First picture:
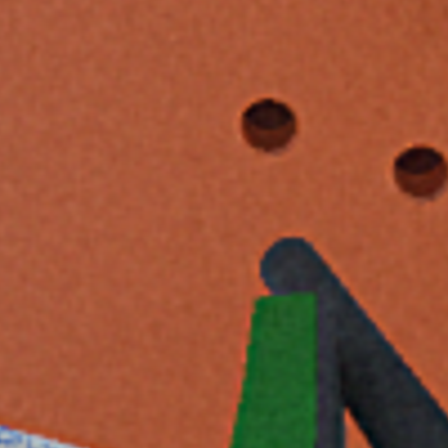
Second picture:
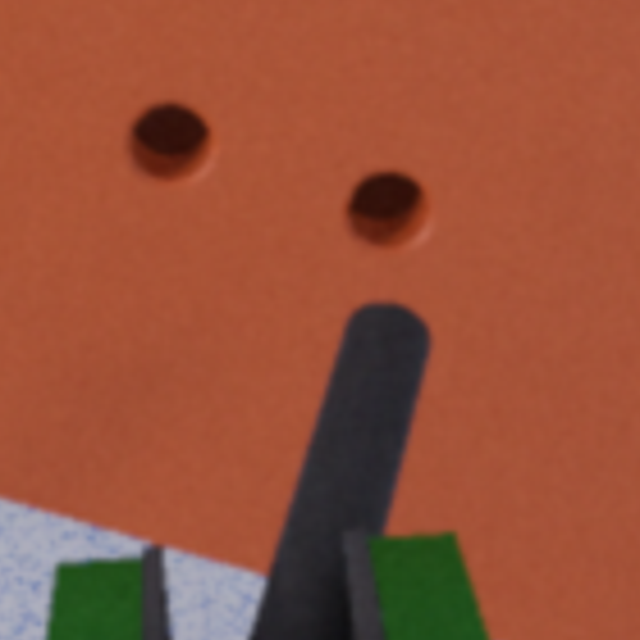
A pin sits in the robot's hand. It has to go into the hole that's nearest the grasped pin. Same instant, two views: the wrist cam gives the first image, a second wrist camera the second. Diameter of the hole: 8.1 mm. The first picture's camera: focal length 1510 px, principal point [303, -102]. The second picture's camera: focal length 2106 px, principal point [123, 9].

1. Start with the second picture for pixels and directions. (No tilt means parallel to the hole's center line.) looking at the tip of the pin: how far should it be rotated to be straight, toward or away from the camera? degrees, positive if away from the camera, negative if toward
+6.9°

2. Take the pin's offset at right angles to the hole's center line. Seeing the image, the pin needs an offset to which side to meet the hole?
The right

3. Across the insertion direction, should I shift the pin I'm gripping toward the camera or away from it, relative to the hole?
I should shift it away from the camera.

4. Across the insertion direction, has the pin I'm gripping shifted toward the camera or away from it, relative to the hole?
It has shifted toward the camera.

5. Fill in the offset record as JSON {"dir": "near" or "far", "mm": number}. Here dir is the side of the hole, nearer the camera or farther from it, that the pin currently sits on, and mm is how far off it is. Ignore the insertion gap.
{"dir": "near", "mm": 3}

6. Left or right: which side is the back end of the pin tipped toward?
Left

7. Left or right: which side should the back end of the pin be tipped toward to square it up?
Right

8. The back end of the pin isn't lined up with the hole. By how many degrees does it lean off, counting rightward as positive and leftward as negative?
-17.5°
